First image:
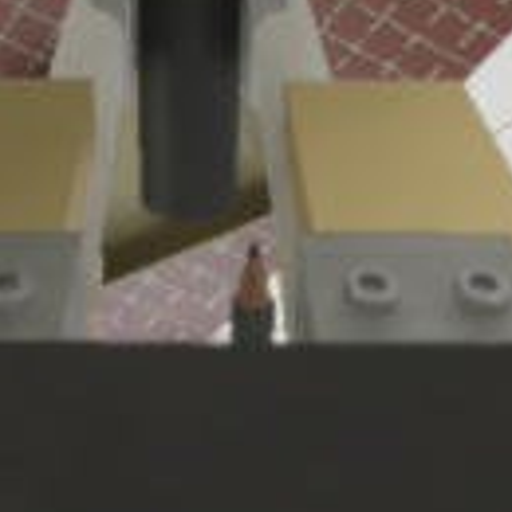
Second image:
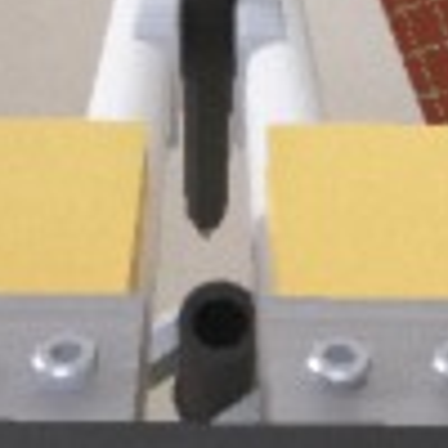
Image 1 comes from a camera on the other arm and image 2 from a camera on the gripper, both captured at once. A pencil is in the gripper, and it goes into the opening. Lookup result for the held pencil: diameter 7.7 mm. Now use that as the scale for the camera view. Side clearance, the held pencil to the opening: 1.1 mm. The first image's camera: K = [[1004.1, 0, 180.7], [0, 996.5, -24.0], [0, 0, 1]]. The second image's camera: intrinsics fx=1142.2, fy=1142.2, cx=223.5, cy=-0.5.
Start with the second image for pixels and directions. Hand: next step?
Shift the pencil 3 mm right and 12 mm toward the camera. Then slide it straight in.
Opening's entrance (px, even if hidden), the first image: (188, 196)
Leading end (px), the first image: (254, 240)
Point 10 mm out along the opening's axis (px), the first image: (188, 250)
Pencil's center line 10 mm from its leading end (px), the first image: (253, 292)
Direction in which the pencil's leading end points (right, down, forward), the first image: [0.00, -0.97, -0.24]
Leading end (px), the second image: (205, 238)
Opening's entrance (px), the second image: (220, 320)
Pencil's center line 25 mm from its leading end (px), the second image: (206, 176)
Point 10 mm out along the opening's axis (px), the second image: (221, 300)
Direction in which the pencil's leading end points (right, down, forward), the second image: [-0.02, 0.60, 0.80]
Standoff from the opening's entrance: 11 mm
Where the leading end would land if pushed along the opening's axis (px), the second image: (205, 262)
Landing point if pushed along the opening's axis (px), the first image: (255, 184)
